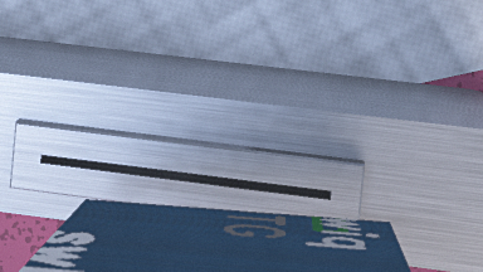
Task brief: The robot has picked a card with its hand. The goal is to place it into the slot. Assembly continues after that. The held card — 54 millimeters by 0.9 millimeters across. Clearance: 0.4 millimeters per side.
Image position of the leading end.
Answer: (234, 212)
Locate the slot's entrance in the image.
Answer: (183, 176)
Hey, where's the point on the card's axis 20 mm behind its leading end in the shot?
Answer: (227, 243)
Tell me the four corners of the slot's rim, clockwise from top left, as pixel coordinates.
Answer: (44, 154), (328, 190), (327, 199), (43, 163)
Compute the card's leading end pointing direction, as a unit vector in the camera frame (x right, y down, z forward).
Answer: [0.13, 0.05, 0.99]
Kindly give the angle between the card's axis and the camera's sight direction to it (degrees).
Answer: 14 degrees
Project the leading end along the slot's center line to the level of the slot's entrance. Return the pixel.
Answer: (236, 199)
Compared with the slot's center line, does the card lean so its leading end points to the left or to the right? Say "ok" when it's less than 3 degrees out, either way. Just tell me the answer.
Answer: ok
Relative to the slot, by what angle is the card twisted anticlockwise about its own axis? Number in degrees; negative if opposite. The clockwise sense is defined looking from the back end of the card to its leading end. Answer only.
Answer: +3
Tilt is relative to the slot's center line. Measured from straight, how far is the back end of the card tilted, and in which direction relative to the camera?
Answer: 4°, toward the camera
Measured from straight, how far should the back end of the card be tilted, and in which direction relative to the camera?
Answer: 4°, away from the camera
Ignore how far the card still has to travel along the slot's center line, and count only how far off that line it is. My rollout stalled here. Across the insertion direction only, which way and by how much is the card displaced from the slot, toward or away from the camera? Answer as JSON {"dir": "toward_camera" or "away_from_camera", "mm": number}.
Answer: {"dir": "away_from_camera", "mm": 2}
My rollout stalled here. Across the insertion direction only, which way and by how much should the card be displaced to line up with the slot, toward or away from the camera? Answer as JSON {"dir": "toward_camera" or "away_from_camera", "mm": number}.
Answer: {"dir": "toward_camera", "mm": 2}
